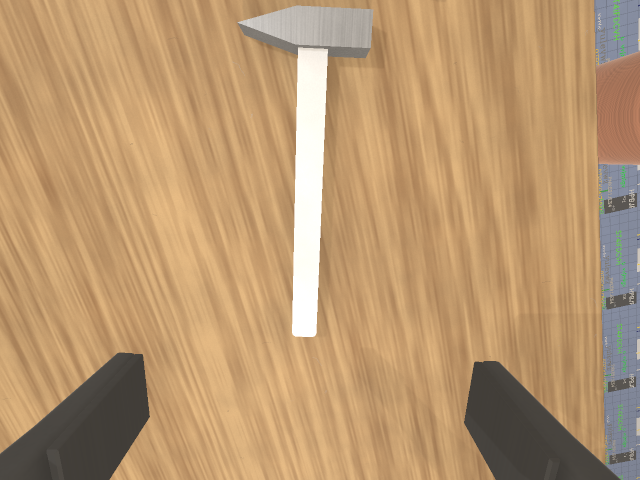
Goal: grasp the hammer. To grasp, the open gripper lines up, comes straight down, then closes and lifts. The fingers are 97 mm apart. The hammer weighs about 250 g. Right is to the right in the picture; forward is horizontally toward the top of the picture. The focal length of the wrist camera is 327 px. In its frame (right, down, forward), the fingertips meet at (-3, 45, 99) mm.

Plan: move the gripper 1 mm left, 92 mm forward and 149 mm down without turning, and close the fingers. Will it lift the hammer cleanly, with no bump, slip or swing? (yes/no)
yes

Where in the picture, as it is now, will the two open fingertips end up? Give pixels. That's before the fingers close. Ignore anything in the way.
(239, 118) and (382, 124)
